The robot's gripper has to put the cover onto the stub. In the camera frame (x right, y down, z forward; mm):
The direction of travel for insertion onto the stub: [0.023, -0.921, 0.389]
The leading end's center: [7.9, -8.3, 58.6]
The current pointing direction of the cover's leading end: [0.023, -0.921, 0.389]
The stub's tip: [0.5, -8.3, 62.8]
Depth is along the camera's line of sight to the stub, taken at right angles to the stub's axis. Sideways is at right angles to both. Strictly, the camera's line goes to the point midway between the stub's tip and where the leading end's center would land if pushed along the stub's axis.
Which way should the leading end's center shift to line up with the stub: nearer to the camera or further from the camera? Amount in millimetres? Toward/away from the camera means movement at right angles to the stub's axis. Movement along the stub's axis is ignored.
further, 3.3 mm

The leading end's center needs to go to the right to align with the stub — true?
no

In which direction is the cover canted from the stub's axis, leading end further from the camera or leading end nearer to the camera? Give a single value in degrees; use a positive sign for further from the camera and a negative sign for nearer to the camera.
0.0
